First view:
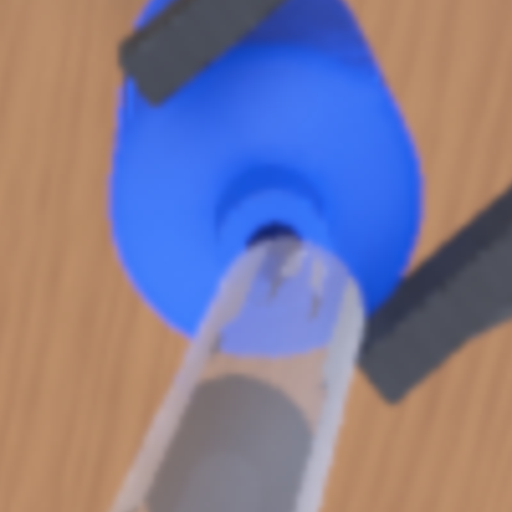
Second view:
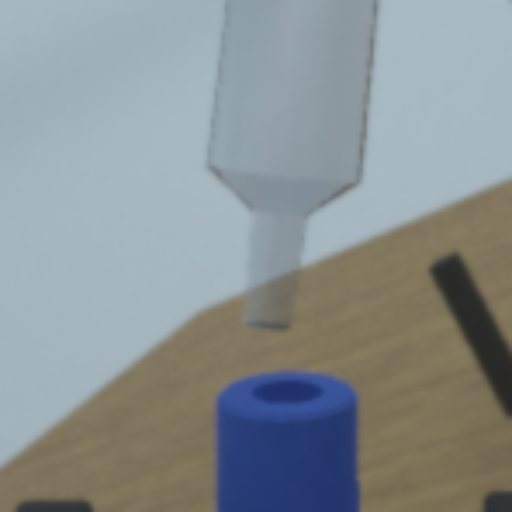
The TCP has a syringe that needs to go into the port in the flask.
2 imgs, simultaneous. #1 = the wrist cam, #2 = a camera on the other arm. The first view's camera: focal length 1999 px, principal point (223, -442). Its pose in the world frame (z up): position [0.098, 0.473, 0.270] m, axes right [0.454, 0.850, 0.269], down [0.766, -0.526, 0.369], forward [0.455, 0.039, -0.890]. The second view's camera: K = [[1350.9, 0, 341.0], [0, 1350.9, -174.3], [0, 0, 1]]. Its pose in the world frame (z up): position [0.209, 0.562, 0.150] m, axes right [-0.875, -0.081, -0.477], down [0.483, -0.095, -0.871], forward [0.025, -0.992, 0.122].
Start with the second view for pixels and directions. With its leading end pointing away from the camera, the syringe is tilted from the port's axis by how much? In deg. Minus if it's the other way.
-8
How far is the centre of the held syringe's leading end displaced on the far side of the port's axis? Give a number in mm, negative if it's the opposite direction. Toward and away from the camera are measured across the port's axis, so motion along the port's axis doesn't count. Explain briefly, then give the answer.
The second view: leading end at (267, 325), port at (287, 391)
The first view: leading end at (304, 271), port at (275, 251)
Let g be the gap along the axis, d the offset away from the second view's camera, and s the offset to the right in the second view
s ≈ -1.6 mm
In the second view it looks 4.9 mm out along the axis: 0.96 g + 0.3 d = 4.9
In the first view it looks 2.4 mm across the axis (right is positive): -0.87 d - 0.5 s = 2.4
Solving: g = 5.7 mm, d = -1.8 mm
Answer: -1.8
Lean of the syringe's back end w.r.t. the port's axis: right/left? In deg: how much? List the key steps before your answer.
Leading end at (267, 325)
20 mm back along its center line: (294, 71)
If it were straight, that would be at (266, 71)
The difference has a component of 28.7 px right
At about 12.21 px/mm, that's 28.7 / 12.21 = 2.4 mm
Its back end leans asin(2.4 / 20) = 7° that way, so its leading end points left
Answer: Right, 7°
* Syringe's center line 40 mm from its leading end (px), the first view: (243, 441)
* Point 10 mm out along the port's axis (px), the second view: (286, 264)
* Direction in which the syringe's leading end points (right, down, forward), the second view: [-0.10, 0.97, -0.23]
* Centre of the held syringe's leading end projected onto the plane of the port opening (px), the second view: (267, 399)
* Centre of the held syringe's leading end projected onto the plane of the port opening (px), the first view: (300, 252)
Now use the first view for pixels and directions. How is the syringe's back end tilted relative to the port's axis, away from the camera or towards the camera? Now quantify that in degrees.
Towards, 2°
